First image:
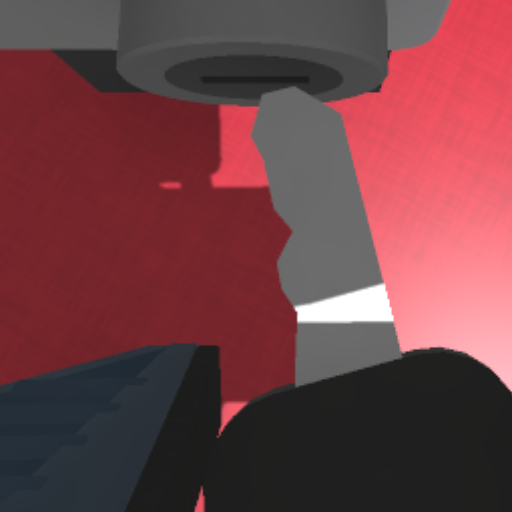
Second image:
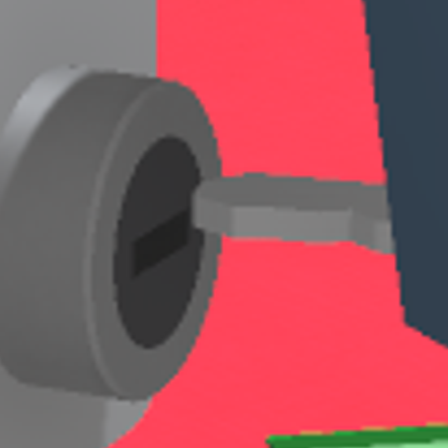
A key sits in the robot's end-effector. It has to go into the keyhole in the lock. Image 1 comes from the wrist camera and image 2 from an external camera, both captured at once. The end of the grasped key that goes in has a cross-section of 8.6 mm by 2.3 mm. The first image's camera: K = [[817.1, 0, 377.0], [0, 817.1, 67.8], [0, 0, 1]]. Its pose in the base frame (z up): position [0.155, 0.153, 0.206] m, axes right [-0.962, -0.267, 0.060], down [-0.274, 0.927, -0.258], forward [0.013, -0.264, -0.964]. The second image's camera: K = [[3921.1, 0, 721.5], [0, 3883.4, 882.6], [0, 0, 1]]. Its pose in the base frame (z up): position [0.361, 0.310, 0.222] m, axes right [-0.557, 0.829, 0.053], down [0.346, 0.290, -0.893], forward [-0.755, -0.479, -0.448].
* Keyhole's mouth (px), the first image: (255, 79)
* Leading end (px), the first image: (279, 93)
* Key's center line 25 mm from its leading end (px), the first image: (357, 419)
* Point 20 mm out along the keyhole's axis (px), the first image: (248, 333)
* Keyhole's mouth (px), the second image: (160, 242)
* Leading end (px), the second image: (196, 204)
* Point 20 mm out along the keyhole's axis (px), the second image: (435, 284)
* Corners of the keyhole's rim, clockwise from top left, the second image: (131, 242), (187, 207), (187, 243), (132, 279)
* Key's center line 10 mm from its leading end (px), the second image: (342, 217)
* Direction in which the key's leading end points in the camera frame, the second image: [-1.00, -0.10, 0.03]
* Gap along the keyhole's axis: 1.7 mm
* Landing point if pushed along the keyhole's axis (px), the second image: (173, 200)
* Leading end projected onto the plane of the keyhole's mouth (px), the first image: (280, 72)
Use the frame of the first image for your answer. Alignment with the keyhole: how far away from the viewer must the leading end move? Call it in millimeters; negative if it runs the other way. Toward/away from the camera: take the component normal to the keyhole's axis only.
2.5
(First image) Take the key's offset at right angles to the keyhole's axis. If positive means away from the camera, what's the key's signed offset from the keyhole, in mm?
-2.5 mm
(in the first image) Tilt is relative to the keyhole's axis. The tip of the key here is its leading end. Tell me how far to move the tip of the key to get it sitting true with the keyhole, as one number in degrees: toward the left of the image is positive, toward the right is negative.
-14°
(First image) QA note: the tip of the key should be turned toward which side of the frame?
Right
